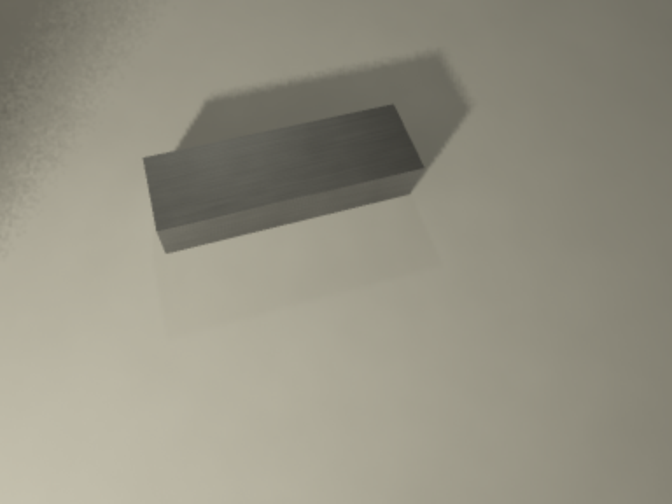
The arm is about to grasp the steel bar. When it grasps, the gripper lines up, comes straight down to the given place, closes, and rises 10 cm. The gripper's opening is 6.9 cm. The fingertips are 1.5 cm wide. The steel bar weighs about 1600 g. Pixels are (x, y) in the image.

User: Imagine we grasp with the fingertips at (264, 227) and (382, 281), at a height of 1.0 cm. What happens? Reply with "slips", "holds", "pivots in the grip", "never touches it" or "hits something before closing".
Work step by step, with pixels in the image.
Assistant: Way in: a finger hits the steel bar at (265, 200).
Answer: hits something before closing
